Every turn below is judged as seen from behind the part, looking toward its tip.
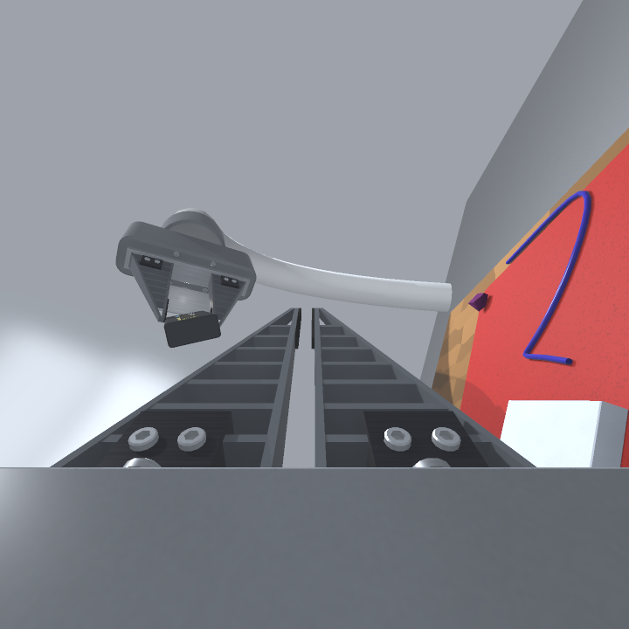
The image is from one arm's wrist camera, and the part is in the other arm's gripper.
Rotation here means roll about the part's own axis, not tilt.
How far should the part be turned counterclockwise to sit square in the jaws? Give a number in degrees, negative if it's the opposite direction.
23
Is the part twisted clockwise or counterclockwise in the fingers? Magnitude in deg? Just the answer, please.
23° clockwise
